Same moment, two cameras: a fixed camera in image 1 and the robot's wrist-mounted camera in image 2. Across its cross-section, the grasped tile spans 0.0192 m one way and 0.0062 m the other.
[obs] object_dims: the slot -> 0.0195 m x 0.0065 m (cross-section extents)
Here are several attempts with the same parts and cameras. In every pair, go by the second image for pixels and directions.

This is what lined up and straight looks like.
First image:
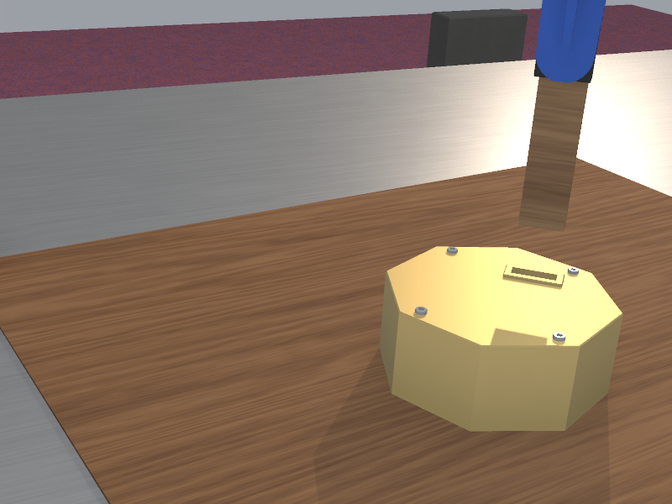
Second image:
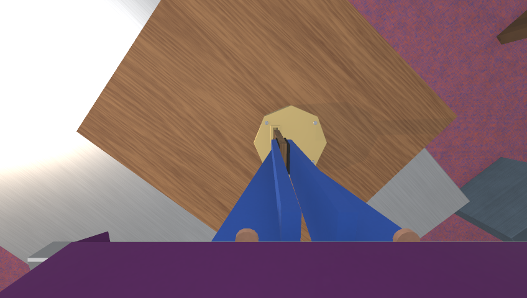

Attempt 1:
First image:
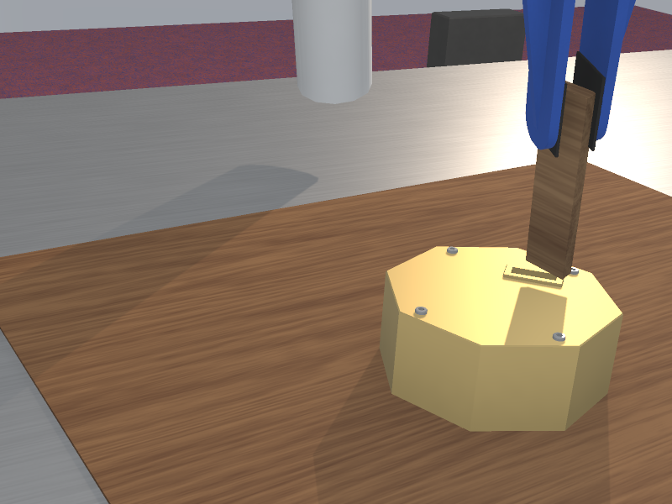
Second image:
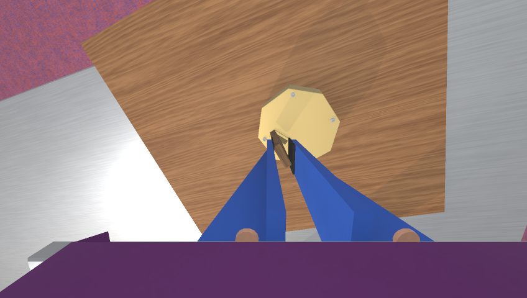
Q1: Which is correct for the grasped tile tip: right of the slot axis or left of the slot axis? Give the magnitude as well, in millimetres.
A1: Left, 4.9 mm
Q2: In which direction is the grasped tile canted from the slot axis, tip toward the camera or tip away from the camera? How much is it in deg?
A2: Away, 14°

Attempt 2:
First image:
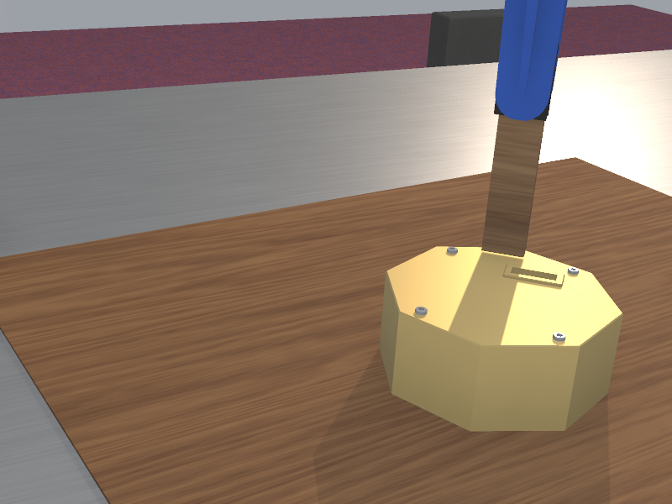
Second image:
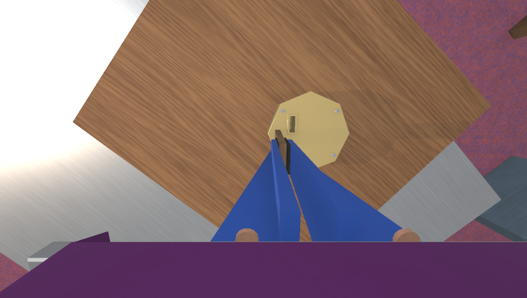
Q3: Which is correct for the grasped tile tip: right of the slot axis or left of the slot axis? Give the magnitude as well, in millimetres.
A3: Left, 17.7 mm
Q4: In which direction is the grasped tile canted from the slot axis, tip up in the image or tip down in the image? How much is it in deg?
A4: 0°

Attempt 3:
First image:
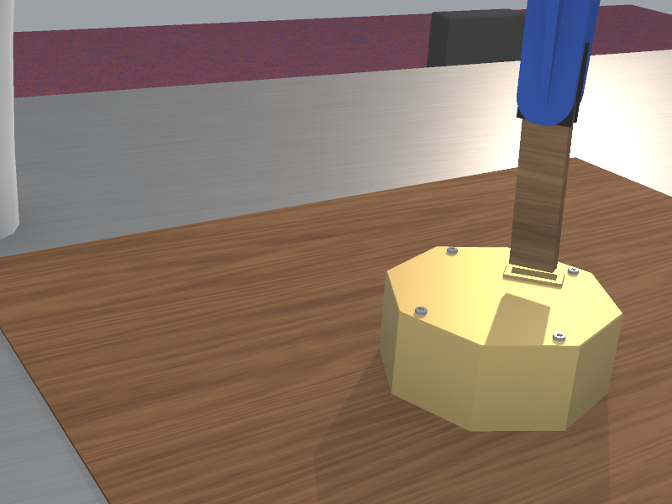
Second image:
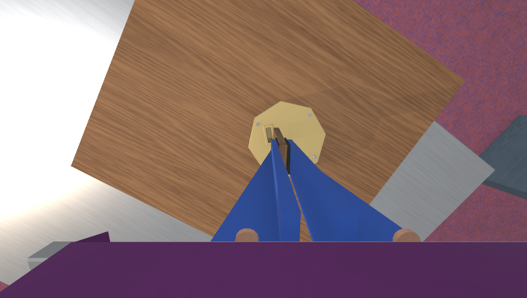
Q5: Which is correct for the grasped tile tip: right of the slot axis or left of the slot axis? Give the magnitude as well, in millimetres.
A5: Right, 7.6 mm
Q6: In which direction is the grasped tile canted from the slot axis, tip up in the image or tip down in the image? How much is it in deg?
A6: Up, 2°

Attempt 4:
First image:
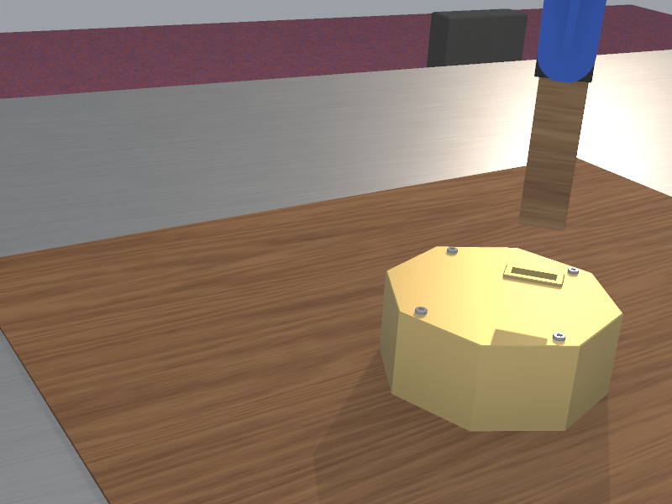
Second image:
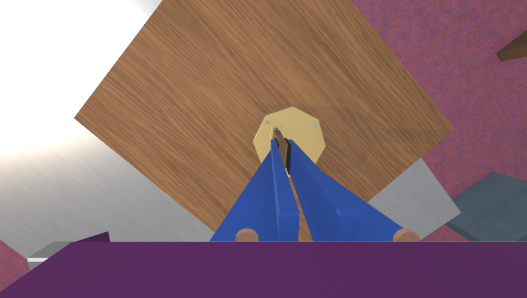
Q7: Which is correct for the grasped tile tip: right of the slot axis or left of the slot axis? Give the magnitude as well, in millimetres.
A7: Left, 0.1 mm
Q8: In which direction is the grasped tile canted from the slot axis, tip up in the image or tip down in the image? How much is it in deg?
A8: 0°
